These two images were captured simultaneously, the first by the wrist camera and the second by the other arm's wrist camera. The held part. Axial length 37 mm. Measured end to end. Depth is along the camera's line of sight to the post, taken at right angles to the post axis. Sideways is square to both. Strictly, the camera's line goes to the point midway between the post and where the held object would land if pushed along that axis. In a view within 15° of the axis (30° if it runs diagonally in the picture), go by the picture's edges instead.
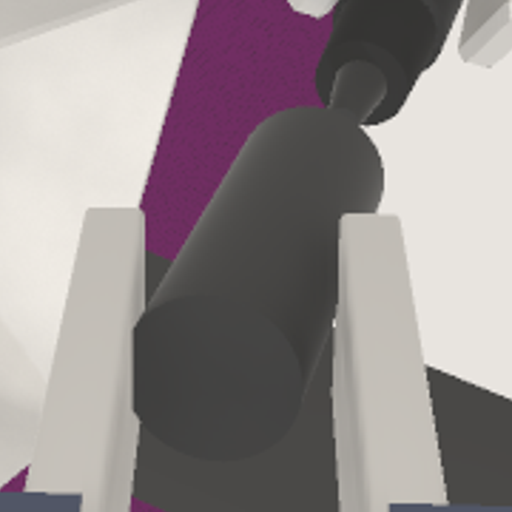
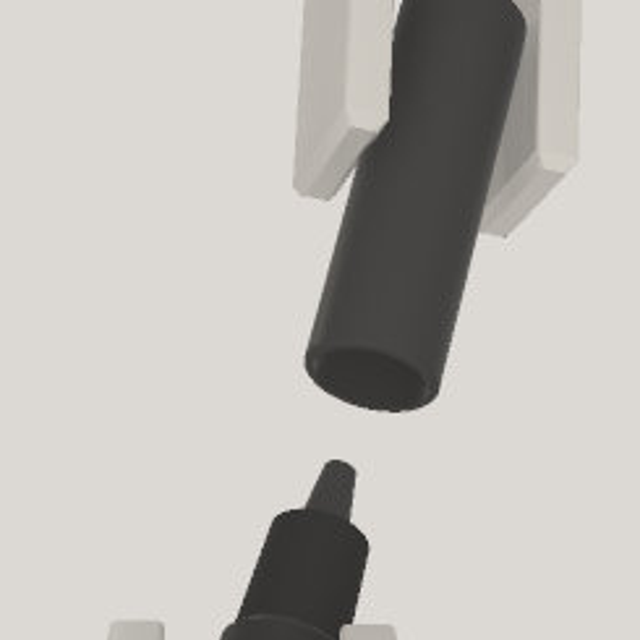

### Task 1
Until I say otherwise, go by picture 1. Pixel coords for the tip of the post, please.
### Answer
[342, 122]

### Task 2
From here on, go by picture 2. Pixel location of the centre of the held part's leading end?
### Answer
[370, 379]

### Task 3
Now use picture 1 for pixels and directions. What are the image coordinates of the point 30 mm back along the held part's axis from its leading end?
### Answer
[233, 333]

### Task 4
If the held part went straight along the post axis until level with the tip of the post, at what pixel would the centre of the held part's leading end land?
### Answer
[339, 118]

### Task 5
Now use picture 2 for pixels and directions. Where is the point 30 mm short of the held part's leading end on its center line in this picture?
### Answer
[446, 87]

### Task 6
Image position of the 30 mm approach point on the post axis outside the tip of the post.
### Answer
[418, 205]

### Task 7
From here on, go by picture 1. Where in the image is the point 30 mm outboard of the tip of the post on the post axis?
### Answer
[245, 317]

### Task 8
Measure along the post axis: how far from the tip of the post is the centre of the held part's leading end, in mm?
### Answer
9.6 mm

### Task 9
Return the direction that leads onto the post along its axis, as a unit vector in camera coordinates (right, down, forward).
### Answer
[0.30, -0.54, 0.79]

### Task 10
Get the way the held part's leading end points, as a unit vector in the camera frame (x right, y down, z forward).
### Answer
[0.24, -0.40, 0.88]

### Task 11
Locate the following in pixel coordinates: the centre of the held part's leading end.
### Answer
[311, 175]

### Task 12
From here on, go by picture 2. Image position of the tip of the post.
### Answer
[340, 470]

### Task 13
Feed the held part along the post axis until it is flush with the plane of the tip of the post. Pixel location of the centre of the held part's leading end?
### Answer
[343, 469]

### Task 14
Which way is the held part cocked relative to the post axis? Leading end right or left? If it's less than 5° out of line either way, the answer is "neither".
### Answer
neither

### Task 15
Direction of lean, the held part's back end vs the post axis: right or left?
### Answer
Left

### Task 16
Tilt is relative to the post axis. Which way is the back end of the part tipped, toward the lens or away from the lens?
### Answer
Toward the lens

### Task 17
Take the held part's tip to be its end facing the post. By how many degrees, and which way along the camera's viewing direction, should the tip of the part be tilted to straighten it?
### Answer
10° toward the camera
